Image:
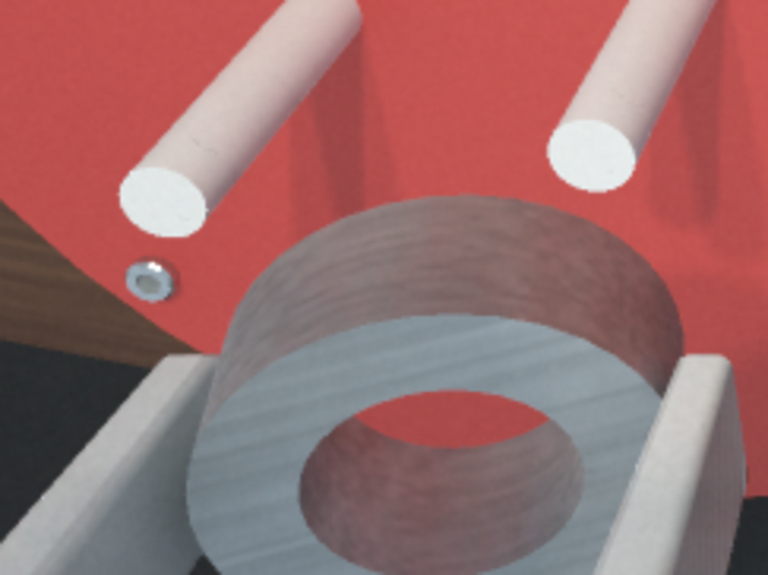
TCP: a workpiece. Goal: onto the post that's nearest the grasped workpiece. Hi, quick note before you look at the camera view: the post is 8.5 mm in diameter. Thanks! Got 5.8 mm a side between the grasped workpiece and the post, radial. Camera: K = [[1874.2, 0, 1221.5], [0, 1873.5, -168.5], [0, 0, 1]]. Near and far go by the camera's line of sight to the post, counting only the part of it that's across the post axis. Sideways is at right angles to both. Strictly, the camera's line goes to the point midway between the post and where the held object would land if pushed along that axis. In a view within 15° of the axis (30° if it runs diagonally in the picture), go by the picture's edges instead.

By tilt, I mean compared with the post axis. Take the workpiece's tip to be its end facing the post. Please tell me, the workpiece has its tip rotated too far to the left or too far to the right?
Too far to the left.
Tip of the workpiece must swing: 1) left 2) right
2
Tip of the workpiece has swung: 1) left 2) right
1
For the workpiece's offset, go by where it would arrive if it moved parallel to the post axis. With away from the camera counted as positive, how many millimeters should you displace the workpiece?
3.8 mm
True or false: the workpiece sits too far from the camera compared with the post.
False
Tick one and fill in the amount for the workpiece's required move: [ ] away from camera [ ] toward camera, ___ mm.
Away from camera, 3.8 mm
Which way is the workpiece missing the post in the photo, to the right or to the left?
It's missing it to the left.
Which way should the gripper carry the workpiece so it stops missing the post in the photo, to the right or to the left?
It should carry it to the right.
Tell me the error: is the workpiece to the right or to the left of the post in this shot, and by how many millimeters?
To the left, 1.6 millimeters
